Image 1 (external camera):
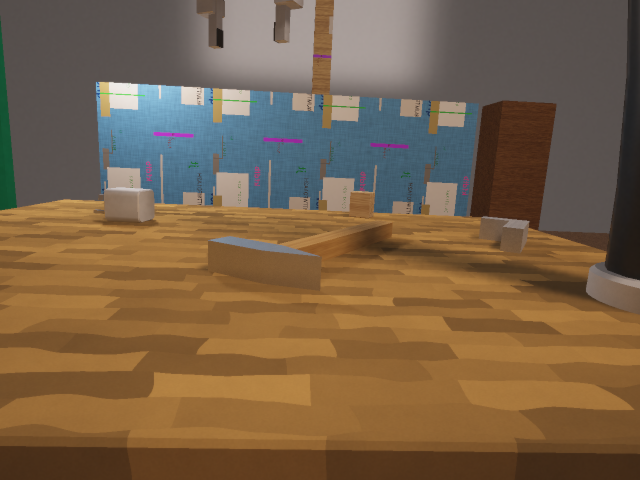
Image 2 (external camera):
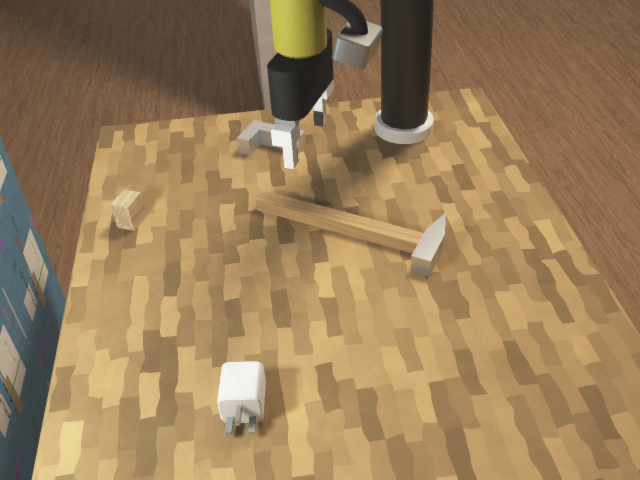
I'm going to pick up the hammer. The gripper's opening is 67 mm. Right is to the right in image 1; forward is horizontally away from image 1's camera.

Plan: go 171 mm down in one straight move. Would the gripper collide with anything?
No
